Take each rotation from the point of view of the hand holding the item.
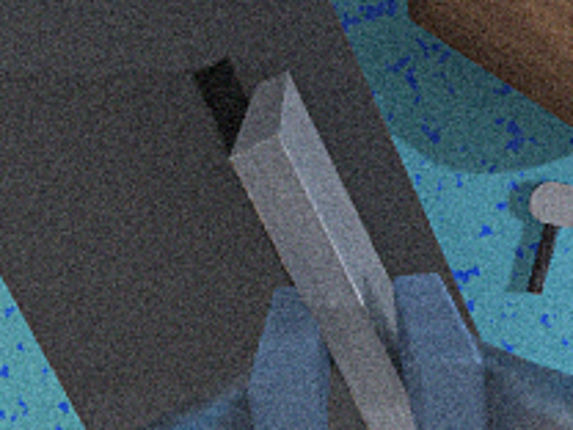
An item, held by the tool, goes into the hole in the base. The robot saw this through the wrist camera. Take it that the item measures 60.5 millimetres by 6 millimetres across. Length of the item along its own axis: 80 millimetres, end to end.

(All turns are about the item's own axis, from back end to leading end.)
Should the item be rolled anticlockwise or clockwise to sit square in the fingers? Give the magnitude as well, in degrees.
20° clockwise

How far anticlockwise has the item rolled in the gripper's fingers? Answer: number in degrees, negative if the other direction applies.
20

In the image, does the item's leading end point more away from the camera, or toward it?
Away
